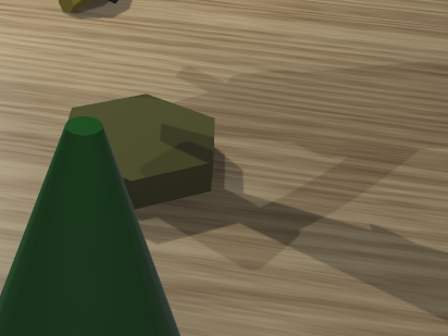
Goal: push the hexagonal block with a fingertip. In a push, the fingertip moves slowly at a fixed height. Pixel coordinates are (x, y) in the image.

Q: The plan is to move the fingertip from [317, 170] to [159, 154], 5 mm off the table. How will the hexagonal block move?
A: It slides along with almost no turn.

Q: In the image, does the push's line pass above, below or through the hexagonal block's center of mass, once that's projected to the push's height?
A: Through it

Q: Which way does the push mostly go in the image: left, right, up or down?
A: left
